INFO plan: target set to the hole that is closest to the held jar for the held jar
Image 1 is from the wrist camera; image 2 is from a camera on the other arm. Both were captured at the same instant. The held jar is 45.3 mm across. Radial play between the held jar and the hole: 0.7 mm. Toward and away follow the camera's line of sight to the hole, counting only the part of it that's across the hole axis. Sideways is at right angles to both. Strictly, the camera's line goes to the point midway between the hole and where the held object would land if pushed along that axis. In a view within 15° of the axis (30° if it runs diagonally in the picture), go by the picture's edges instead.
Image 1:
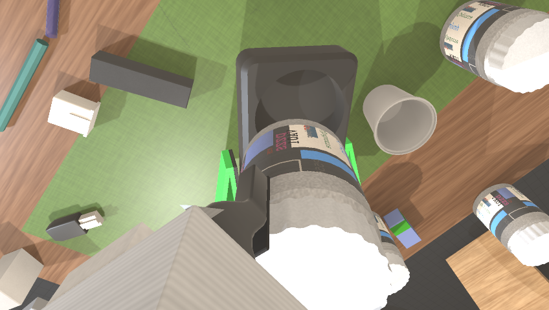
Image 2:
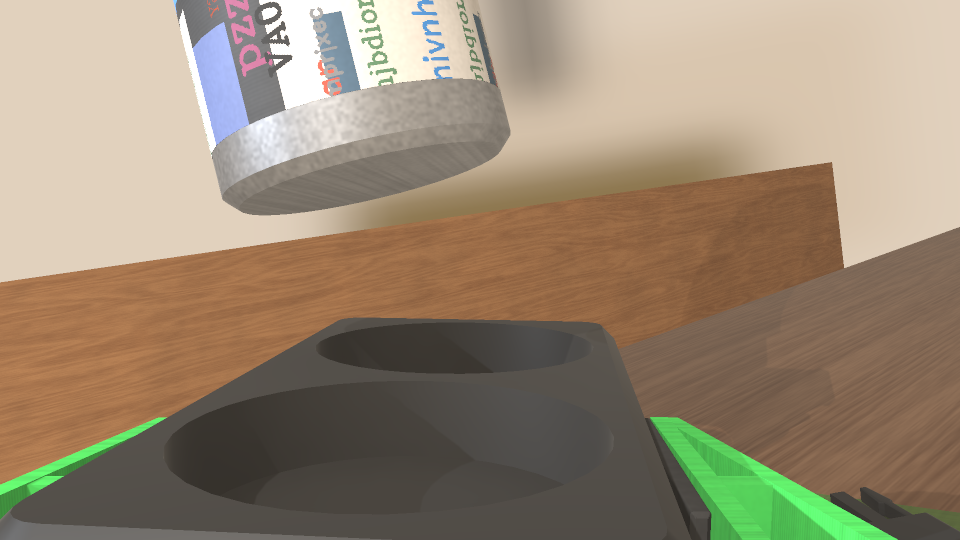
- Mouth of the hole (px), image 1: (301, 116)
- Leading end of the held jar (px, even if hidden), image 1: (294, 165)
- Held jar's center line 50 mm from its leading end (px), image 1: (303, 244)
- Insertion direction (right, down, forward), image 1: [-0.27, -0.52, 0.81]
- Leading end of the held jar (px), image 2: (373, 181)
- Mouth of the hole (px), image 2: (455, 343)
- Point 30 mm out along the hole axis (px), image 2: (455, 166)
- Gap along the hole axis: 27.3 mm
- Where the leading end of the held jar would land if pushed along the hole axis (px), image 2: (374, 353)
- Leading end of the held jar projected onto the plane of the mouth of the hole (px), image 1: (277, 136)
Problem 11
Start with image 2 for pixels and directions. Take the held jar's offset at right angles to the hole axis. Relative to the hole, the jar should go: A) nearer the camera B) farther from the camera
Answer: B
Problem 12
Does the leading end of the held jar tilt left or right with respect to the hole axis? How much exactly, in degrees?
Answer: Right, 14 degrees
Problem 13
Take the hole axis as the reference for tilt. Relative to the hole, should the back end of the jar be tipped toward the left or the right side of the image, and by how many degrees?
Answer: Toward the right side, 14 degrees
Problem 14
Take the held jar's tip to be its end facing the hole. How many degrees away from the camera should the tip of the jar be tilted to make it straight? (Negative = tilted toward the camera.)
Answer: 8°
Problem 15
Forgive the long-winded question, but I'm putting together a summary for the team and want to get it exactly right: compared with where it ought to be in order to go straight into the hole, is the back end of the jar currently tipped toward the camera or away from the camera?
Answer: Away
